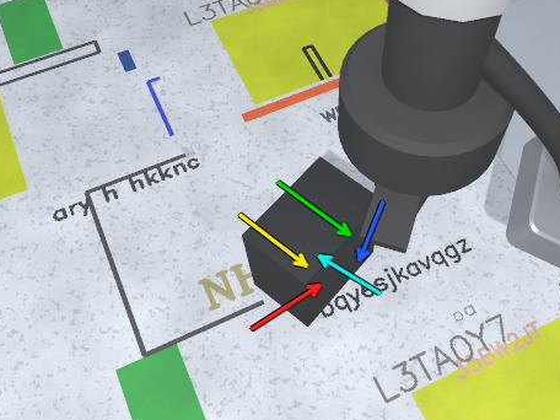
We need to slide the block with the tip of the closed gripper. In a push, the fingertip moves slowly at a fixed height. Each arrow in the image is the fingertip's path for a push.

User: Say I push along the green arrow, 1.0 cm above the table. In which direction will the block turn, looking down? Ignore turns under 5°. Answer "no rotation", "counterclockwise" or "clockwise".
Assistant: clockwise
